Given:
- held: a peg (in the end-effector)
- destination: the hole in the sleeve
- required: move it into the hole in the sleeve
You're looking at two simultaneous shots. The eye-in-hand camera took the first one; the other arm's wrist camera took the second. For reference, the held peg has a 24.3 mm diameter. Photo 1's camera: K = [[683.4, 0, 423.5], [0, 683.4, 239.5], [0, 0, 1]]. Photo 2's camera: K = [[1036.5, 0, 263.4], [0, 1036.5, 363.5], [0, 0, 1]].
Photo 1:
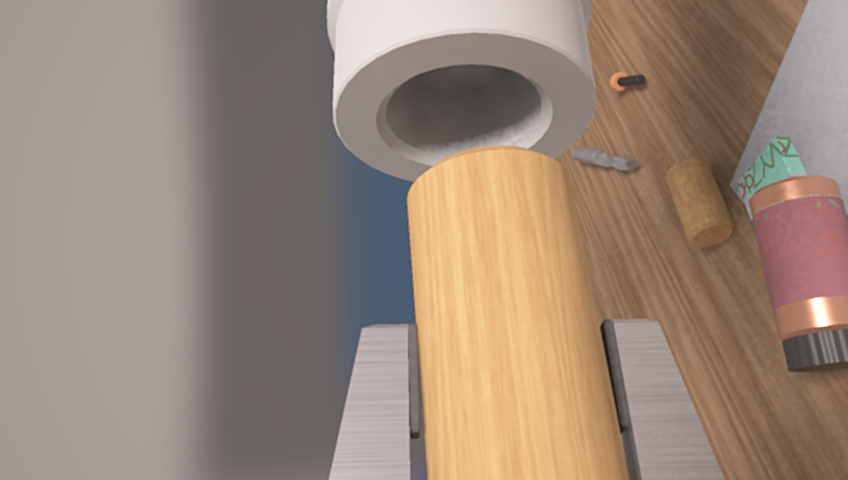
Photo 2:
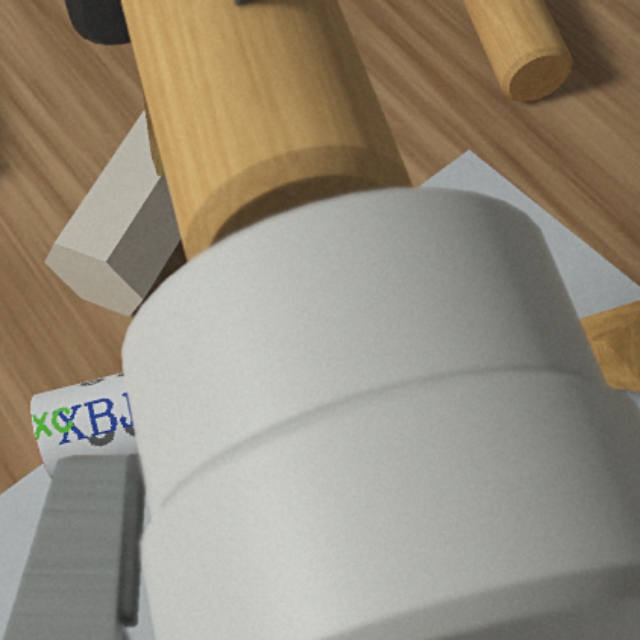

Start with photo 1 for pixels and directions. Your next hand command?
Tilt the peg's rear end 3° left, pivoting on its tip. Shift the peg 3 mm left. Then guide it straight in.
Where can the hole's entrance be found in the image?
(463, 121)
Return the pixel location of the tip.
(487, 183)
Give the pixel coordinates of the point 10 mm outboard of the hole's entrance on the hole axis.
(467, 176)
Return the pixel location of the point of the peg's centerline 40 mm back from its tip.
(523, 459)
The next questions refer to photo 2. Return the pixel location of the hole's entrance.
(335, 321)
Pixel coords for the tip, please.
(305, 243)
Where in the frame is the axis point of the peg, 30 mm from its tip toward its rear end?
(239, 41)
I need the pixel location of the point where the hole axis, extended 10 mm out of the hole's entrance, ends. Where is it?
(309, 236)
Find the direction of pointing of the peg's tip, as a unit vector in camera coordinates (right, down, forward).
[0.24, 0.84, -0.49]
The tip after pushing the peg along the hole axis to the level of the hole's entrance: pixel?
(333, 337)
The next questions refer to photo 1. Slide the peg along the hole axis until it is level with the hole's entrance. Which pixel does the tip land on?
(482, 121)
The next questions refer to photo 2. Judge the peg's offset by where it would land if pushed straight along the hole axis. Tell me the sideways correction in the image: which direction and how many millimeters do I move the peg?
Right, 1 mm
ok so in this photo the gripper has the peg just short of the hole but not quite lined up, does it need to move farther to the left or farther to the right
farther to the right
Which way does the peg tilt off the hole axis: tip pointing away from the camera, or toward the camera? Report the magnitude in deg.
Toward, 3°
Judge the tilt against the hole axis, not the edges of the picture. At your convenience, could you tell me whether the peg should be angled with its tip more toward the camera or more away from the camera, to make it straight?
Away
